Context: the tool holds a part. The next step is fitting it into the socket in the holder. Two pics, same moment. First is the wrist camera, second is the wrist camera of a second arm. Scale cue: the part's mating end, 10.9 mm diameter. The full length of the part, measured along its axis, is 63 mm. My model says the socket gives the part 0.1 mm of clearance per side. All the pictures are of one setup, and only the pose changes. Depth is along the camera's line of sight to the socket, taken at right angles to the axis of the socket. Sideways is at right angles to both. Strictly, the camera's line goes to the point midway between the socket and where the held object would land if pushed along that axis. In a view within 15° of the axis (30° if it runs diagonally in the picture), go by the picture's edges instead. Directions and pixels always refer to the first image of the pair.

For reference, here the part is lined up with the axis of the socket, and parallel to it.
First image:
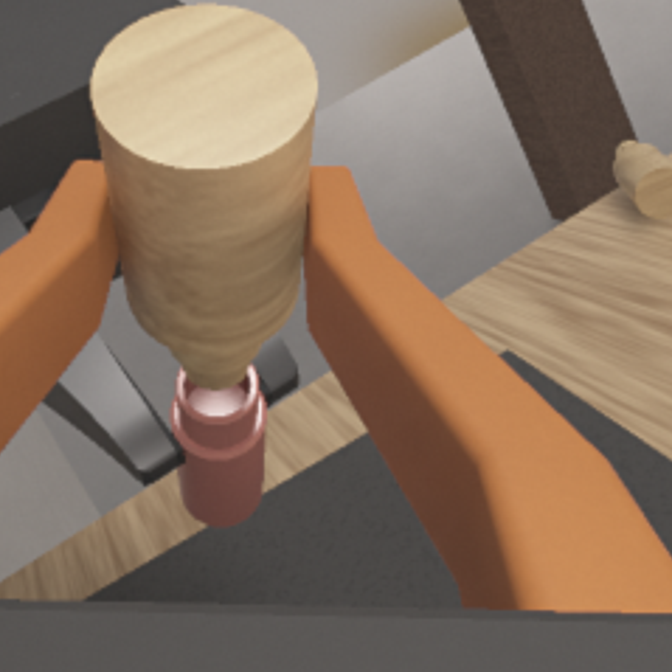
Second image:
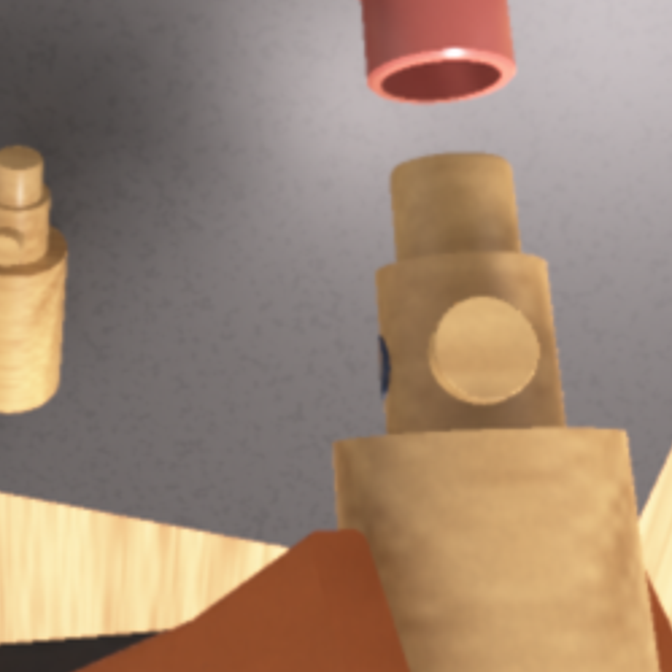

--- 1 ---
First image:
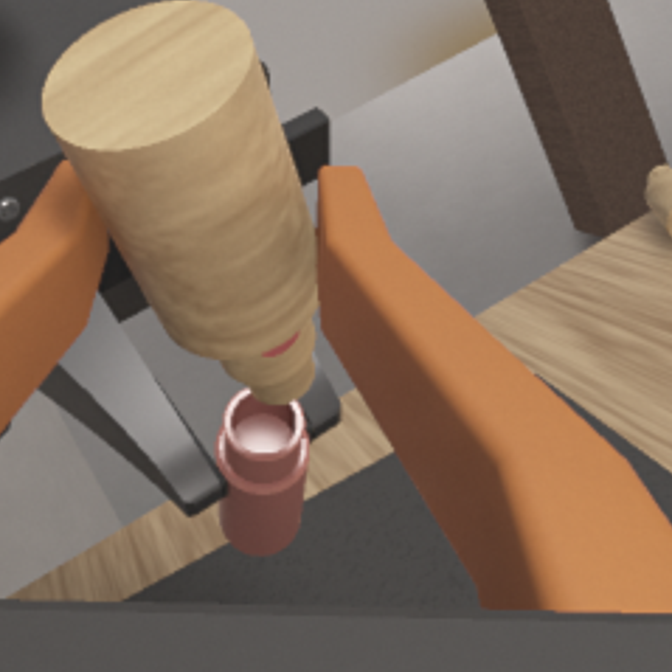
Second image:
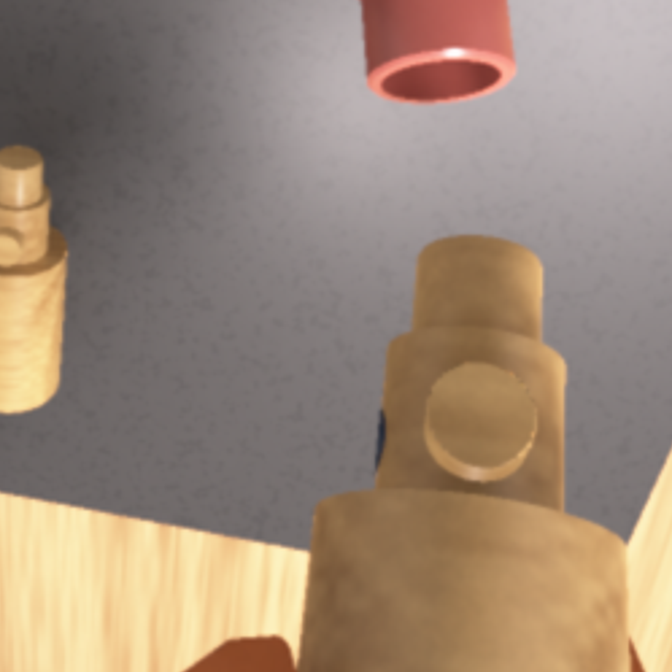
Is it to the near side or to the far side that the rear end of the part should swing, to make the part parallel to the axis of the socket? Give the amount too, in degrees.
near side, 4 deg

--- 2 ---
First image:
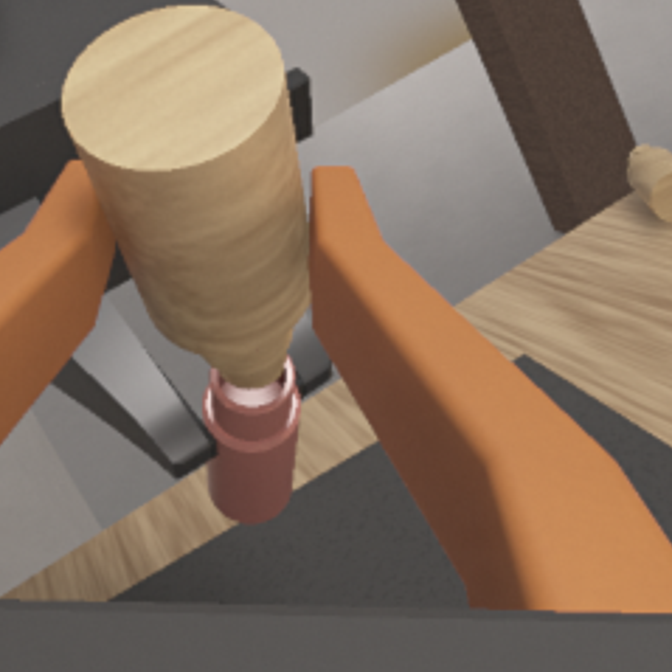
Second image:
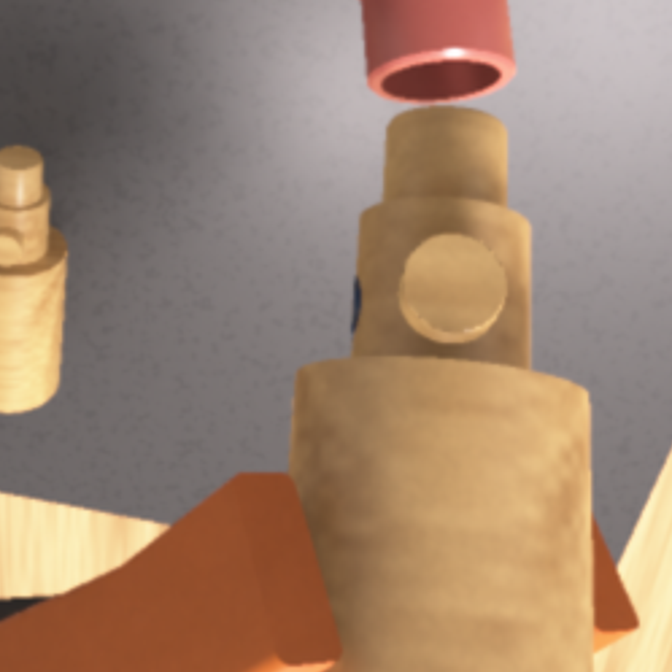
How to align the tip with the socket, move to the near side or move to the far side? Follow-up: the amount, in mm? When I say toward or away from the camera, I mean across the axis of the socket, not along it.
near side, 0.1 mm
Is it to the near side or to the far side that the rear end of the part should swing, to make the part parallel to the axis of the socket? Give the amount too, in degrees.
far side, 1 deg

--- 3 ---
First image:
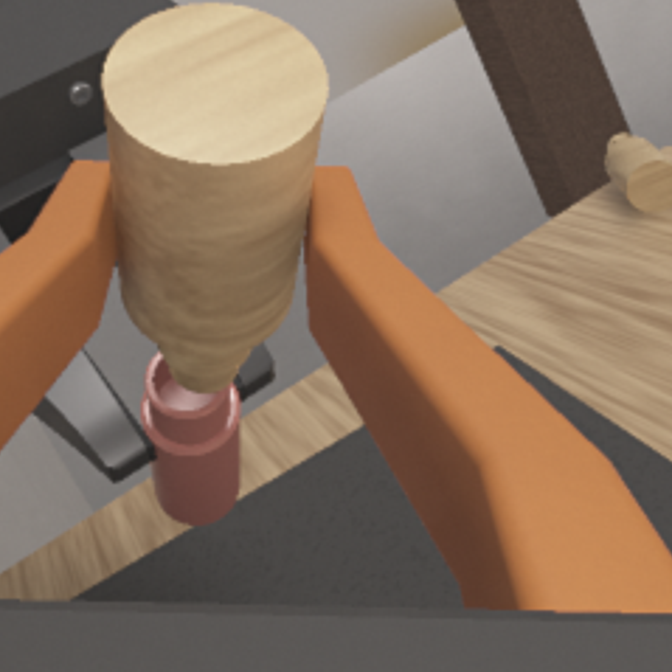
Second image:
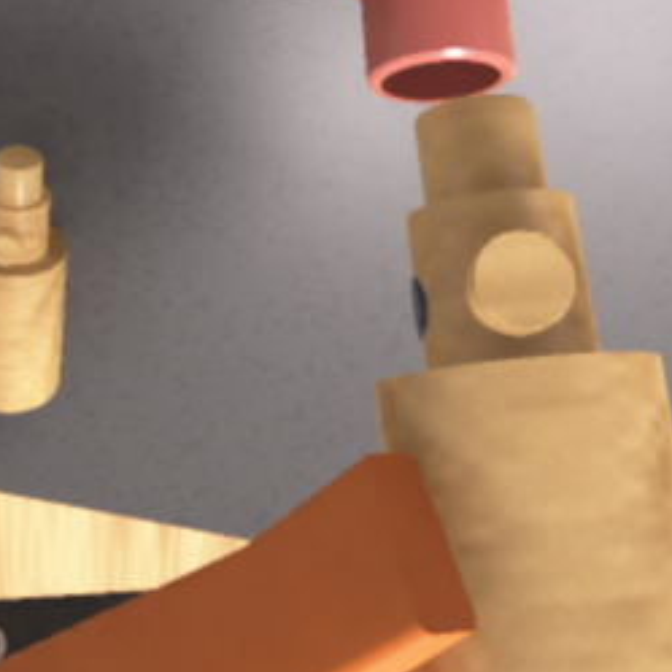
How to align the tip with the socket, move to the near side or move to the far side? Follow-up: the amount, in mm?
near side, 0.6 mm
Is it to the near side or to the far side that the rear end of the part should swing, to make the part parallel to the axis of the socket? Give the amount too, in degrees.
near side, 1 deg

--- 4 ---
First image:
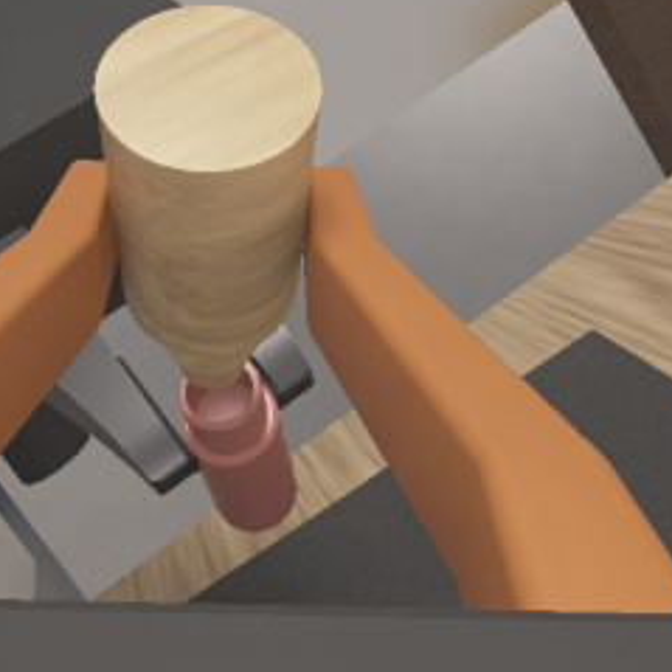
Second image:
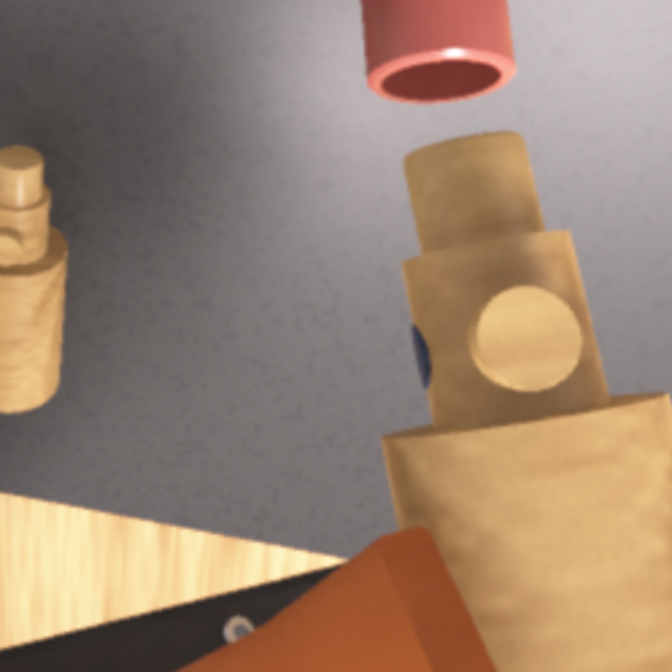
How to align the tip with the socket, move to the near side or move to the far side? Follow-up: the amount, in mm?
near side, 1.9 mm
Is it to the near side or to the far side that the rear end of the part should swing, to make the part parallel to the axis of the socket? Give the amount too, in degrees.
far side, 3 deg

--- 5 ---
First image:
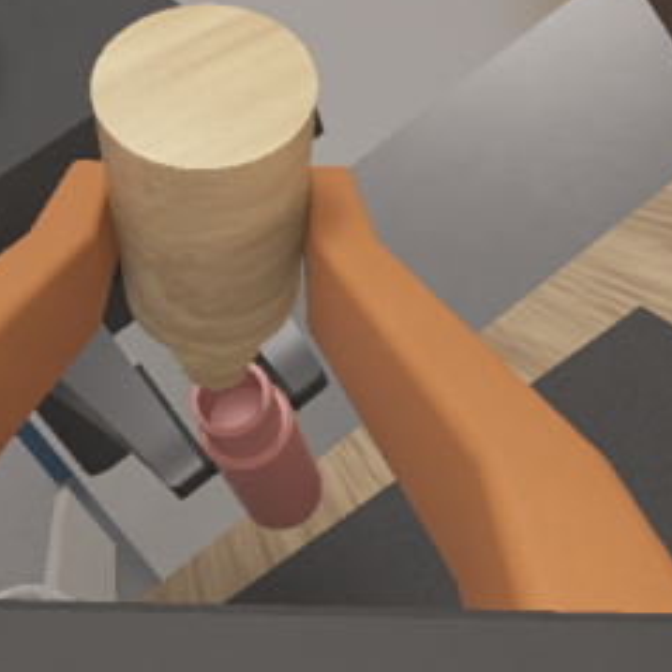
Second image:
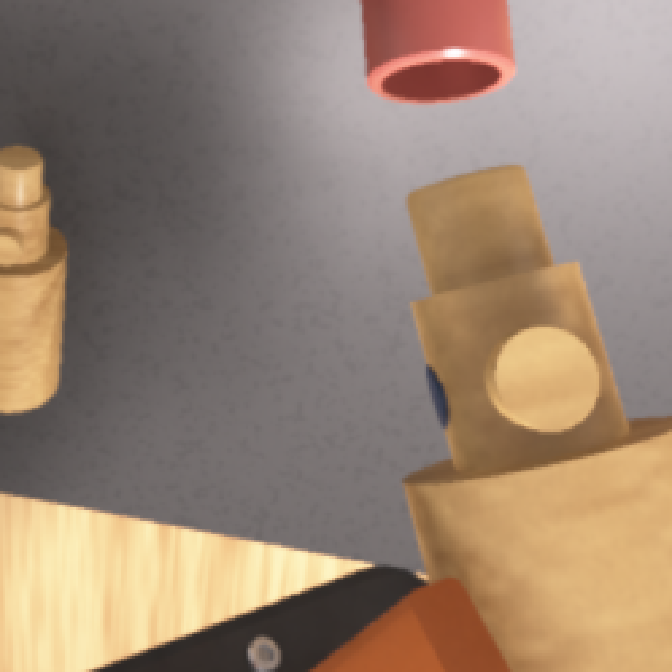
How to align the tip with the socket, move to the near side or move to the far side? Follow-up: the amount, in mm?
near side, 1.3 mm
